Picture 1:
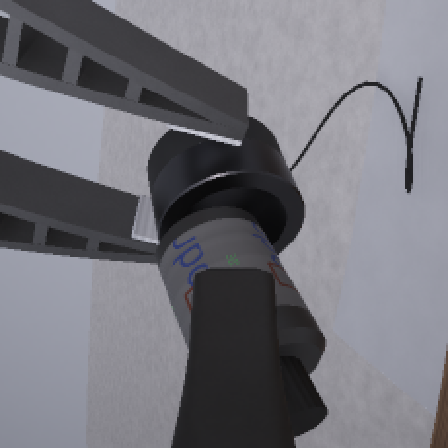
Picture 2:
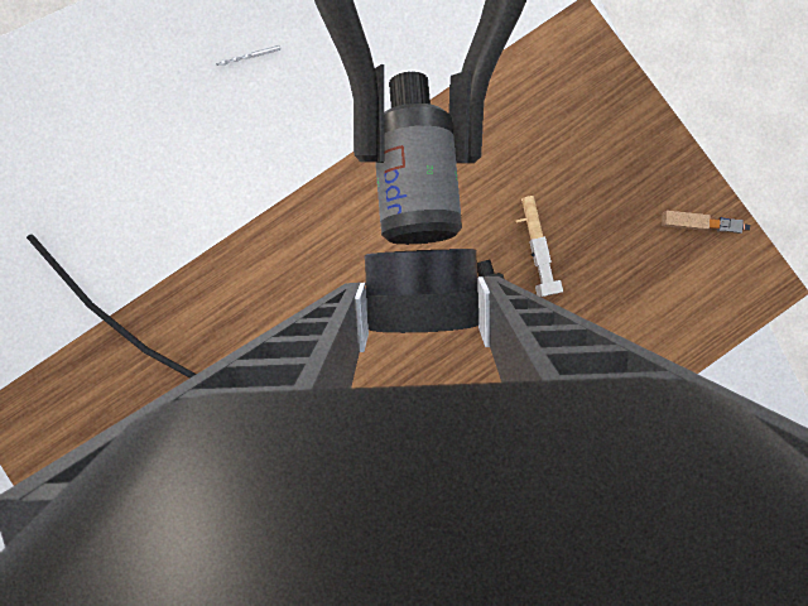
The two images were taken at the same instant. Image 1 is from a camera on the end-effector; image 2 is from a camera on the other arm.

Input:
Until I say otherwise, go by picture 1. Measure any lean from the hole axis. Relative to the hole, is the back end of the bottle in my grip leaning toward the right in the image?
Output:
Yes
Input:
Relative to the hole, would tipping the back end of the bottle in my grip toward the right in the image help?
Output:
No
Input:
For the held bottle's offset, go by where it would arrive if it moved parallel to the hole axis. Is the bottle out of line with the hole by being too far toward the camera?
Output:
Yes
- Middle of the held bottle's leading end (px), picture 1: (206, 240)
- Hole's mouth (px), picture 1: (233, 228)
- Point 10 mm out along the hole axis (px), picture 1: (242, 258)
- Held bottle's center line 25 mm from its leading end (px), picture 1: (245, 323)
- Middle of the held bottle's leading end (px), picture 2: (422, 238)
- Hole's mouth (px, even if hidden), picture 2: (420, 252)
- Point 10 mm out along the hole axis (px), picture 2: (418, 220)
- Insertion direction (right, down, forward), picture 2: [0.05, 1.00, 0.05]
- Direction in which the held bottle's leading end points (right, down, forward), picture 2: [0.08, 0.99, -0.08]
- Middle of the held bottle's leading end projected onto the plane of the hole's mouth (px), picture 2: (422, 251)
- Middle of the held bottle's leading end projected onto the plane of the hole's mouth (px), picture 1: (203, 228)
